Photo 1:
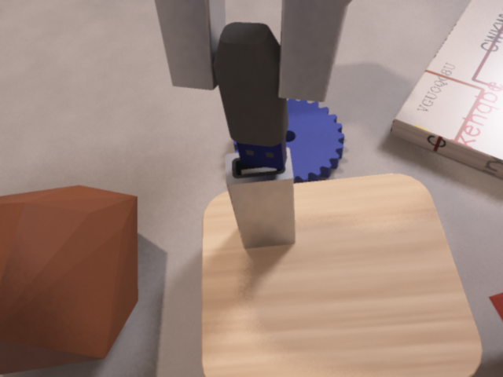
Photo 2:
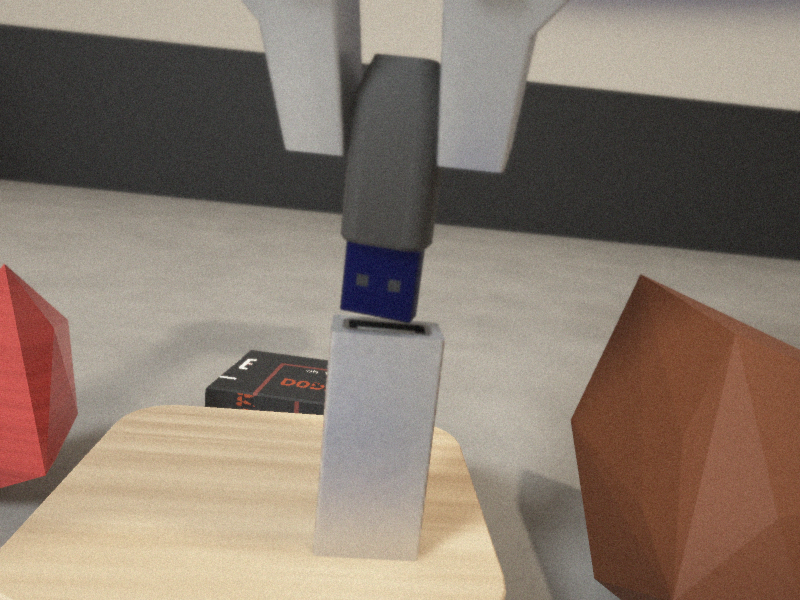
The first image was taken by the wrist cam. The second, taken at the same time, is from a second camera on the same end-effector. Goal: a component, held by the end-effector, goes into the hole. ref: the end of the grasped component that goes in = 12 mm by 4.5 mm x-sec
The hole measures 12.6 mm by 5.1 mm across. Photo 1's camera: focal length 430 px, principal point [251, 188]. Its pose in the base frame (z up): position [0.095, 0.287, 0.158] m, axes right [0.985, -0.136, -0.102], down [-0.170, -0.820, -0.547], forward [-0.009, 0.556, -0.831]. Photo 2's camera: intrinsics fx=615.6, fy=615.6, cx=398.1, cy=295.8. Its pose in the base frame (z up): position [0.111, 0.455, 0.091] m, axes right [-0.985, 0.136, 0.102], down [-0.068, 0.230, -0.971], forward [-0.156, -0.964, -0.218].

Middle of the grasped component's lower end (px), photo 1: [263, 161]
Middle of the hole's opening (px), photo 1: [258, 165]
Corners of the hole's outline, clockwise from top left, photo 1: [235, 160], [280, 156], [282, 171], [235, 175]
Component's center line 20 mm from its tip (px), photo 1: [255, 106]
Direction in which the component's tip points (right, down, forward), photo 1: [0.12, 0.59, 0.80]
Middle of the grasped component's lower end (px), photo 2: [378, 313]
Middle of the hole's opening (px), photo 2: [387, 326]
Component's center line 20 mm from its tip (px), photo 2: [392, 191]
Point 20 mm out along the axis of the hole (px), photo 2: [399, 205]
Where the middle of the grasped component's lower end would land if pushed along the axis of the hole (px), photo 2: [376, 325]
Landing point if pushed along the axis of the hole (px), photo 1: [264, 165]
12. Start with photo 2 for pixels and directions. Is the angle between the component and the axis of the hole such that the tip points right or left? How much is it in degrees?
1° left
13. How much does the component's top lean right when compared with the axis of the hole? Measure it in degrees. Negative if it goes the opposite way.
1
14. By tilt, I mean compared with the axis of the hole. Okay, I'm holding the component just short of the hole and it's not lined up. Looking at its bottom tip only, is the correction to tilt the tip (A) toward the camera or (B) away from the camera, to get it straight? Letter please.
A
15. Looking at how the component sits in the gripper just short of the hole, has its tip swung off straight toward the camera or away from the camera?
Its tip has swung 3° away from the camera.
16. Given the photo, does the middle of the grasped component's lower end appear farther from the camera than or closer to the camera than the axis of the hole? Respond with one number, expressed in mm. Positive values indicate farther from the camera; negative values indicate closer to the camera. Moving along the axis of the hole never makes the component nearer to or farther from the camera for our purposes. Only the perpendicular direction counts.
0
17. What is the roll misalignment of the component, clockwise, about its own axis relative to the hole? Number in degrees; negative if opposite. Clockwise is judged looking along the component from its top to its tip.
18
